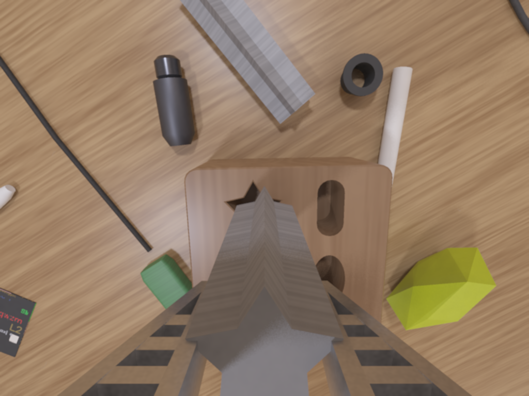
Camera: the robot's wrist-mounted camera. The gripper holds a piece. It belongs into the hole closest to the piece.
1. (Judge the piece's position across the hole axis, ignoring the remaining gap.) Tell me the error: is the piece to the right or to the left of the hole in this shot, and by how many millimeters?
To the right, 6 millimeters
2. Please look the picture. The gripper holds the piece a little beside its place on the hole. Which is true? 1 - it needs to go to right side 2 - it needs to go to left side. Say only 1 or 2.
2
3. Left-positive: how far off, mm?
-6 mm
